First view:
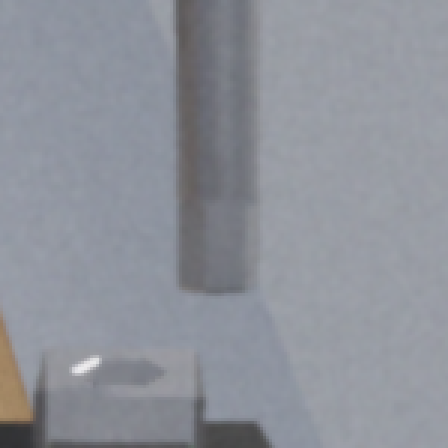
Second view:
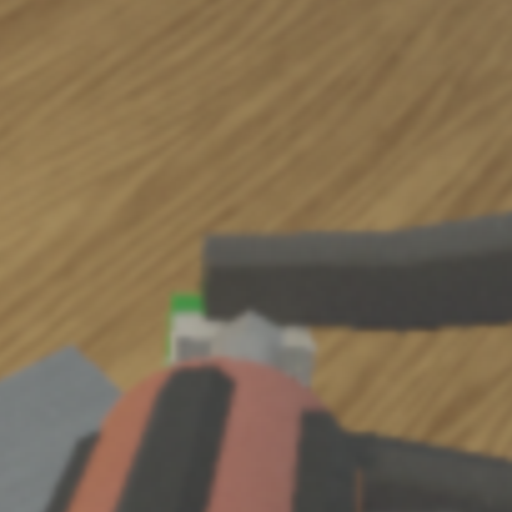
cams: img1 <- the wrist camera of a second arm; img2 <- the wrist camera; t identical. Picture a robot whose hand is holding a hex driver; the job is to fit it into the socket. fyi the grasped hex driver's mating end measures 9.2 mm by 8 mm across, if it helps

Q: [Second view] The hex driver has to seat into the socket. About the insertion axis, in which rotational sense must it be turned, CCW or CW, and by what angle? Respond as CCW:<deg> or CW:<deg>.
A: CW:6
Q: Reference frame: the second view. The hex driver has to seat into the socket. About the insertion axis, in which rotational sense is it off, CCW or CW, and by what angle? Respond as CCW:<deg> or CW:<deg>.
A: CCW:6
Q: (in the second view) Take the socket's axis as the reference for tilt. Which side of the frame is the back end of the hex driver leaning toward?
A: Left
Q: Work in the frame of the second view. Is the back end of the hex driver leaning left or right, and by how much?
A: Left, 7°
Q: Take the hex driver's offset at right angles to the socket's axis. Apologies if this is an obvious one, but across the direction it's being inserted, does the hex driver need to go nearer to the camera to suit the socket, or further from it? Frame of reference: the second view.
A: further
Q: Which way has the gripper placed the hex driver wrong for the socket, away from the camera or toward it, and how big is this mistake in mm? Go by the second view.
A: Toward the camera, 10 mm.
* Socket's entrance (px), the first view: [119, 371]
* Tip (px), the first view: [218, 289]
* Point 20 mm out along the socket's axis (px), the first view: [120, 198]
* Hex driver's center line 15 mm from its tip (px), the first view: [218, 154]
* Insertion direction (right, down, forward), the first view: [0.00, 0.96, 0.29]
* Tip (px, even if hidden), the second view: [250, 348]
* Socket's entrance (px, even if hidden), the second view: [238, 414]
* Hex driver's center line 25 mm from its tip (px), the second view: [237, 413]
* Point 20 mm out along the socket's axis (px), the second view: [249, 466]
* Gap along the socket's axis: 10 mm
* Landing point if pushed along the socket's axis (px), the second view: [245, 328]
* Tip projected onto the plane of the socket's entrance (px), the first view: [215, 371]
